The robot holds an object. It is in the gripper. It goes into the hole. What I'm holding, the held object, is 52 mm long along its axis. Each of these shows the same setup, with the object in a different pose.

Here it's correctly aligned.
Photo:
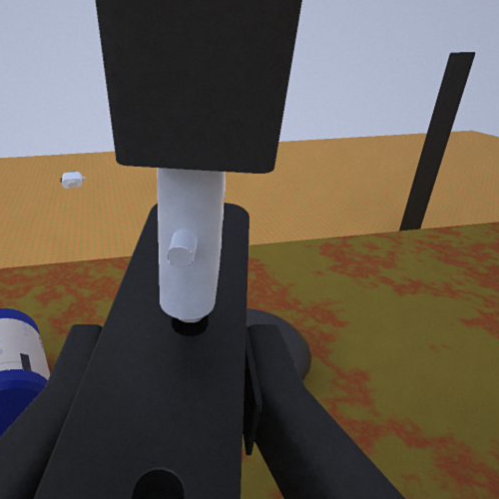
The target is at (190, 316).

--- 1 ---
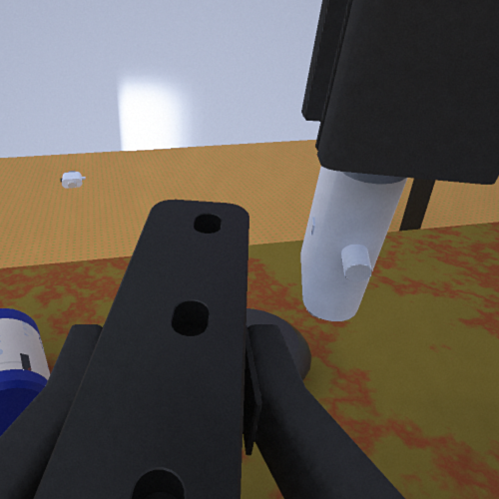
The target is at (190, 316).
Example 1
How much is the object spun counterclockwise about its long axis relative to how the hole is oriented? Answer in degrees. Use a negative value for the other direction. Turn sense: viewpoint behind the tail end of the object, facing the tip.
-2
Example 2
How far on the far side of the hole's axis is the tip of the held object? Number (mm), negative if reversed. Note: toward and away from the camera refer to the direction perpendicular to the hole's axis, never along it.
10.1
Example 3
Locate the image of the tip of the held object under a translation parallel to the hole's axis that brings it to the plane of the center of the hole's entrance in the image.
(319, 305)

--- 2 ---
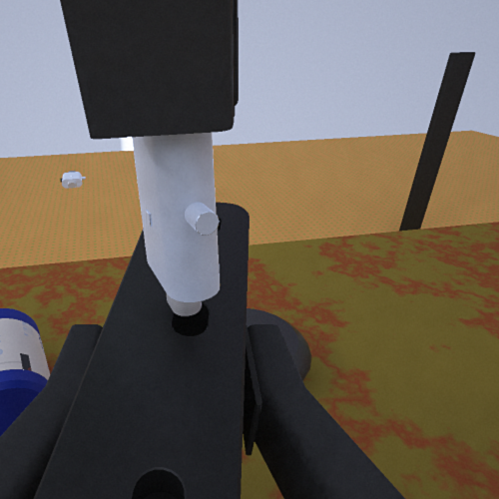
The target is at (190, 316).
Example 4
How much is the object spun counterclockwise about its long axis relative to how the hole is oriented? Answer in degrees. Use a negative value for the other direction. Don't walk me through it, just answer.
28
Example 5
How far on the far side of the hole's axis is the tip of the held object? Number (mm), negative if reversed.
1.0
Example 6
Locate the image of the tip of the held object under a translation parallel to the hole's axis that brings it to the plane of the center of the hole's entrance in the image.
(183, 313)
